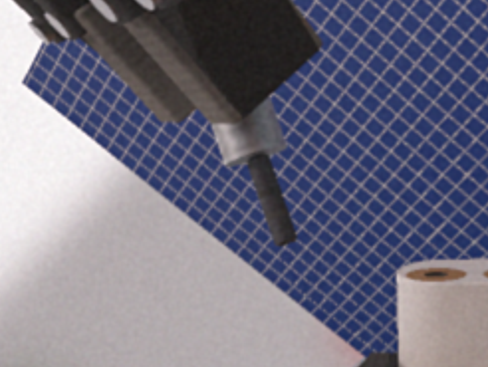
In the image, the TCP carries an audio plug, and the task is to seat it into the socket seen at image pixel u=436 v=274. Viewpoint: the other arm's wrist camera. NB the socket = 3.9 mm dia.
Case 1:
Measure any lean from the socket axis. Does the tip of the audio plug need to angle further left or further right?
Further left
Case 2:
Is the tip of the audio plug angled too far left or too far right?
Too far right
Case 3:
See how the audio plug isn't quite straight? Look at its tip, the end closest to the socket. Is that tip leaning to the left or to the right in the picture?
Right
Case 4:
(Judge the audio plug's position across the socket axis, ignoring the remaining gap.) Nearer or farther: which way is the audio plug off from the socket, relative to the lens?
Nearer
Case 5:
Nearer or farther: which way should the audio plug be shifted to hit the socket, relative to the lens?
Farther
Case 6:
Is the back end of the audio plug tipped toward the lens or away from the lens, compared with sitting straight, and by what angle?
Away from the lens, 9°
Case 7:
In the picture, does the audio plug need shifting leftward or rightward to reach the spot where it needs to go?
It needs shifting rightward.
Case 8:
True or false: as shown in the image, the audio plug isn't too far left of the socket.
False
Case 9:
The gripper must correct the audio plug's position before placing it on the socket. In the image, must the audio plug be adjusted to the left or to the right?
To the right
